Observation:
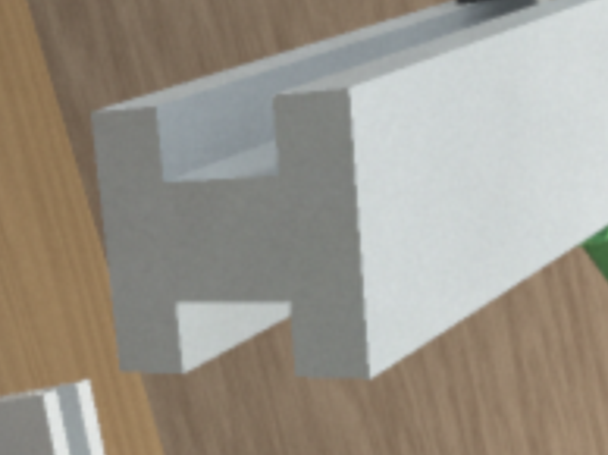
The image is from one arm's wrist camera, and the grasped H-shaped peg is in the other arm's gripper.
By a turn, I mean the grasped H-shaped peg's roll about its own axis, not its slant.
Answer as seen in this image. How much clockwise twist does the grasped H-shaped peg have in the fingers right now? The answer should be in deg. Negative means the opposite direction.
3.8
